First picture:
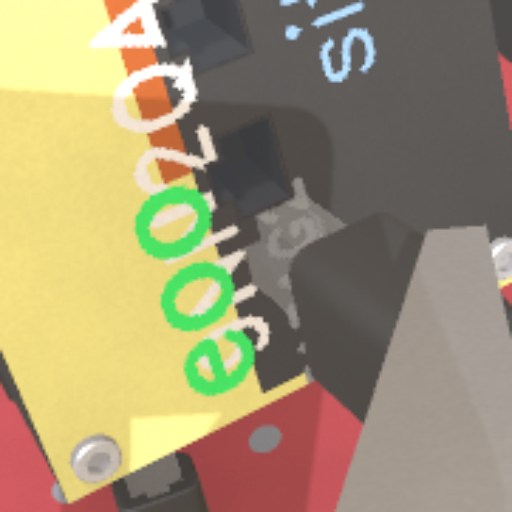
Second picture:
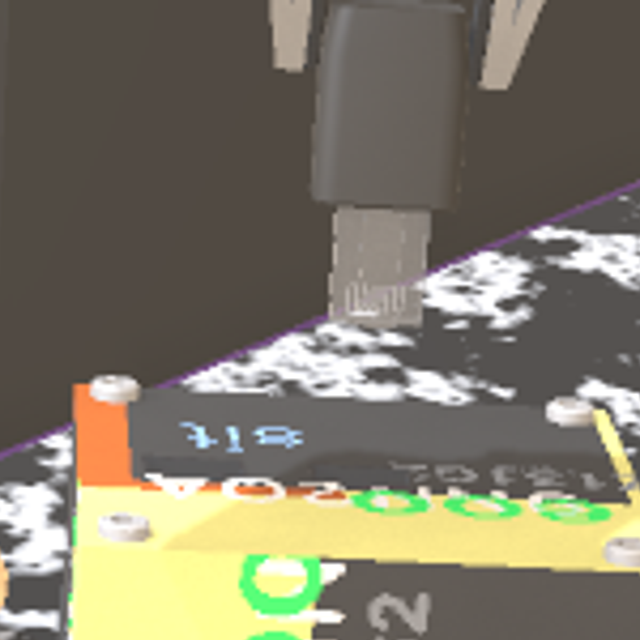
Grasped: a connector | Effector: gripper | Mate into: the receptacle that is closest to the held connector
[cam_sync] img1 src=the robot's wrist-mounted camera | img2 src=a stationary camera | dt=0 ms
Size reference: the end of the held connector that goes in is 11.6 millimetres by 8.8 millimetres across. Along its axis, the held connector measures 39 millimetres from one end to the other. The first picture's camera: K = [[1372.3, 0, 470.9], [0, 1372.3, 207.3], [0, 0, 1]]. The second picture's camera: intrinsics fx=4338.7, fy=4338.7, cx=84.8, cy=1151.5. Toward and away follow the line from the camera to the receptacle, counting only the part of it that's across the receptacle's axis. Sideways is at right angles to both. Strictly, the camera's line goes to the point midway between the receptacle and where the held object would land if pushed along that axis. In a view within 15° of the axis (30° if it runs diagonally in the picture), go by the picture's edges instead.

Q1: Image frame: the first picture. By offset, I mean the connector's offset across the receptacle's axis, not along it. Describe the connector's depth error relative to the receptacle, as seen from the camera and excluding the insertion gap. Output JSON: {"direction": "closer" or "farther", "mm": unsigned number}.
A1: {"direction": "closer", "mm": 2.5}

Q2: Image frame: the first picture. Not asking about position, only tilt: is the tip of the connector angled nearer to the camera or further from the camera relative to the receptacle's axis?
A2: Nearer

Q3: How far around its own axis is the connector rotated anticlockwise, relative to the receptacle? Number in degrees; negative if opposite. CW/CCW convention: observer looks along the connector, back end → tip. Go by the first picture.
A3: -3.0

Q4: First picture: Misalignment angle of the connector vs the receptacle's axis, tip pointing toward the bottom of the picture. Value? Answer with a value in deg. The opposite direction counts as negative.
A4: 3.8

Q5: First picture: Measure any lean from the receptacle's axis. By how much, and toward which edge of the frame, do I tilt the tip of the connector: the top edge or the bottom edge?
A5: 3.8° toward the top edge
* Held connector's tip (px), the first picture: (288, 246)
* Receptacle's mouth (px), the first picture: (254, 168)
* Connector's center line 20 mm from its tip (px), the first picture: (376, 316)
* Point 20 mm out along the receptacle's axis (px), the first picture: (319, 228)
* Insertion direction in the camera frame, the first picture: [-0.52, -0.39, 0.76]
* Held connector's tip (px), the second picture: (374, 320)
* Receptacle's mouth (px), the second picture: (362, 474)
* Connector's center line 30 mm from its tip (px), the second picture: (392, 81)
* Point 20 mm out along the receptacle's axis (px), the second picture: (374, 323)
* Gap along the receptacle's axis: 21.6 mm
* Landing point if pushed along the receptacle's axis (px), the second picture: (361, 484)
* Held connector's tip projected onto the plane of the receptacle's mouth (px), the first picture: (220, 179)
